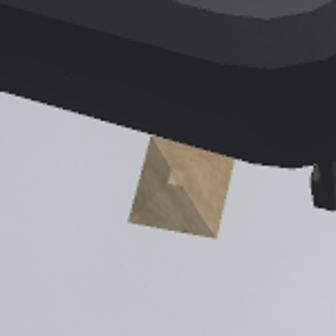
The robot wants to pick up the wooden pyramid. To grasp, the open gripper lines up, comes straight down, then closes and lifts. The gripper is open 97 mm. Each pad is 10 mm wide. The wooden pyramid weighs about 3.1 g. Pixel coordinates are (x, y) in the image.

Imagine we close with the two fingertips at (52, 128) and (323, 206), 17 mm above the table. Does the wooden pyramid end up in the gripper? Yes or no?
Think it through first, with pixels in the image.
Way in: clear.
Between the pads: nothing. They close 5 mm short of it.
Answer: No
